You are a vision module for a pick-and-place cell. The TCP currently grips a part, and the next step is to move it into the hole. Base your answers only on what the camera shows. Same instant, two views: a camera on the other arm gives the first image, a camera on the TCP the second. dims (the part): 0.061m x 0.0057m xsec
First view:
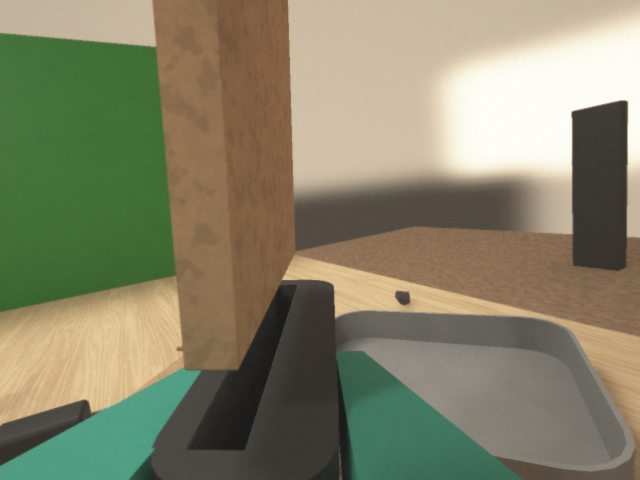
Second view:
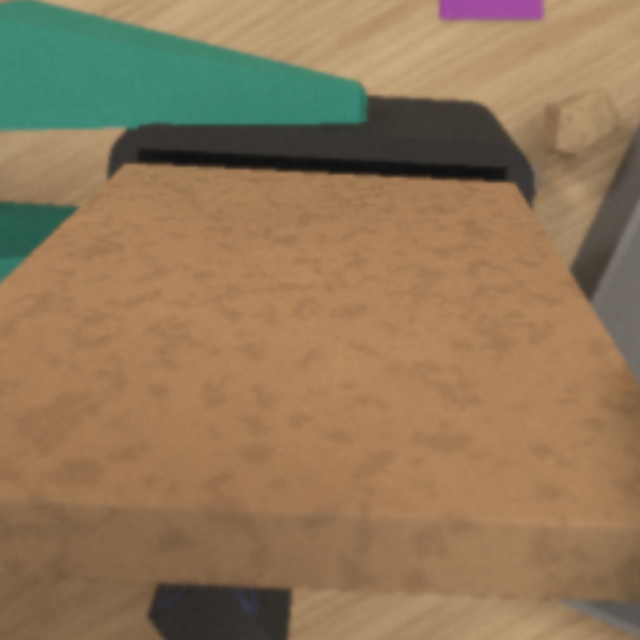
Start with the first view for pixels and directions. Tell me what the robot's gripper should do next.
It's lined up and straight, so slide it straight in.
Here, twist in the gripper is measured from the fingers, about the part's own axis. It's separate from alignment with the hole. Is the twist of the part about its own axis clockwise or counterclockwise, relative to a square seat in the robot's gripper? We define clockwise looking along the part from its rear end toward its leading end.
Clockwise
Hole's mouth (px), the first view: (266, 330)
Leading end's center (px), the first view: (264, 285)
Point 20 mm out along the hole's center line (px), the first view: (262, 227)
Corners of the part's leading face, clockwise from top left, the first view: (274, 253), (295, 253), (238, 371), (184, 371)
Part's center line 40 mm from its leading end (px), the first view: (254, 59)
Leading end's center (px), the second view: (320, 190)
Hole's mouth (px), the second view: (322, 176)
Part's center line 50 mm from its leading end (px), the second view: (299, 319)
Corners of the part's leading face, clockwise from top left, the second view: (126, 163), (514, 183), (511, 217), (125, 198)
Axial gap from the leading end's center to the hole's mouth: 8.9 mm
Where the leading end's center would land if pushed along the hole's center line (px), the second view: (322, 176)
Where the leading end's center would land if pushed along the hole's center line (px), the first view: (266, 330)
